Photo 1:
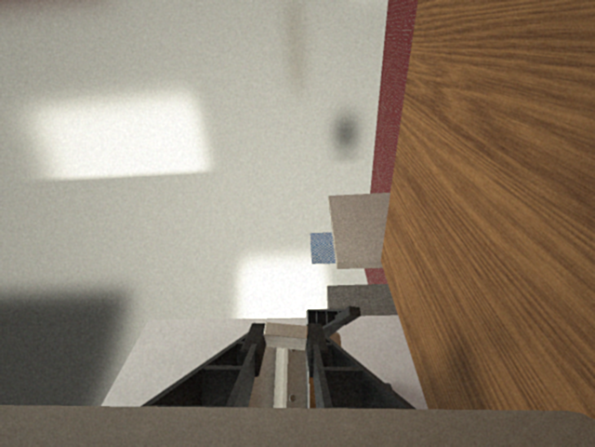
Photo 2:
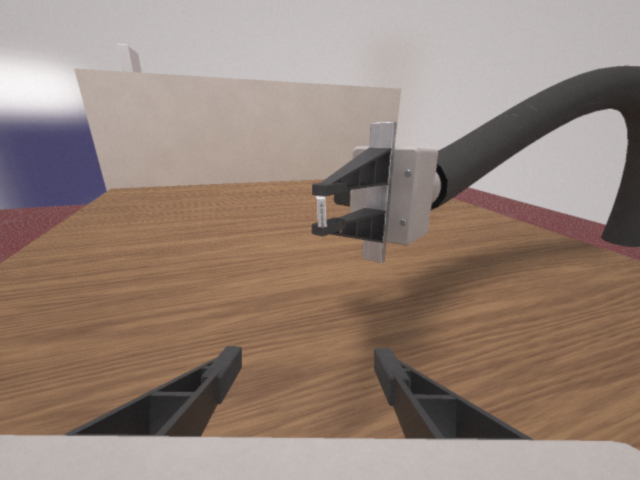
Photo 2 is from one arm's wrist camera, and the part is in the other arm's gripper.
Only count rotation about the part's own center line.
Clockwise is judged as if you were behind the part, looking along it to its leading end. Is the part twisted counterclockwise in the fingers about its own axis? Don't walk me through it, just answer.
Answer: no

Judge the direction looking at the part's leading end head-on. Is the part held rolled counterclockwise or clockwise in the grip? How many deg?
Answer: counterclockwise, 5°

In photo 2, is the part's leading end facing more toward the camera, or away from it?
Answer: toward

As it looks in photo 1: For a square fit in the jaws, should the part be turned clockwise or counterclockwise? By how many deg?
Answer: counterclockwise, 5°
